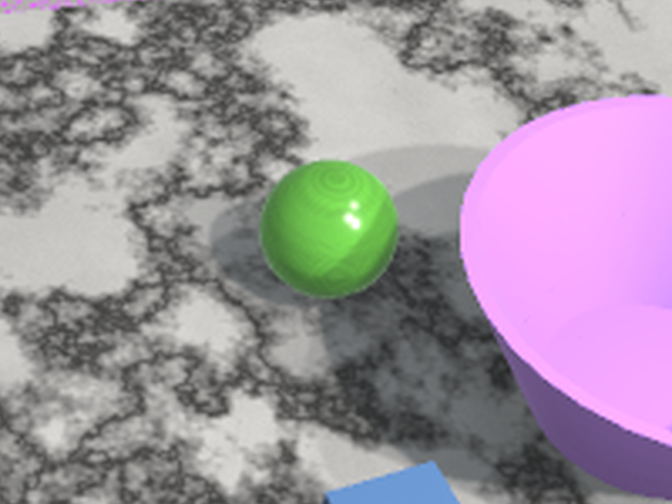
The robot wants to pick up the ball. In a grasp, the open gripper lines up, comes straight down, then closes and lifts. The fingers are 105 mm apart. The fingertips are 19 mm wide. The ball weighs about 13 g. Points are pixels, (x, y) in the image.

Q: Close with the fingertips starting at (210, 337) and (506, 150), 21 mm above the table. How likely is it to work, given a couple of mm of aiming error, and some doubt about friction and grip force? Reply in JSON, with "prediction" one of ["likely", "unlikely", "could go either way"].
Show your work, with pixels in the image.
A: Way in: clear.
The fingers overlap it by 14 mm from their tips.
Width at the pads: 33 mm
Once gripped, the pads press on it about 15° from head-on.
Weight: about 13 g
Center of mass: (328, 229), 9 mm horizontally from the middle of where it's gripped
The pads can hold that.
Answer: {"prediction": "likely"}
